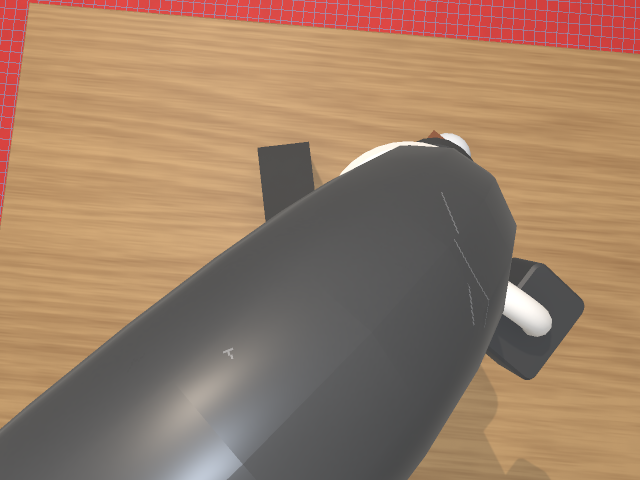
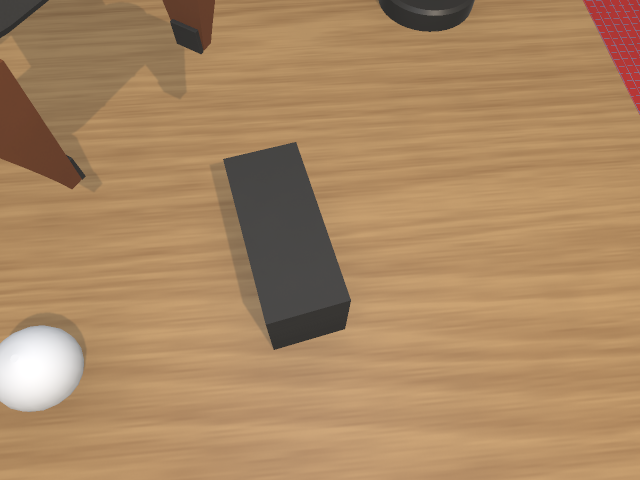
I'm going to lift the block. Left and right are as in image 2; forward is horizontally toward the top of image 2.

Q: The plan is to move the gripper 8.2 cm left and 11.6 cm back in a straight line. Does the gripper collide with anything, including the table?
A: No
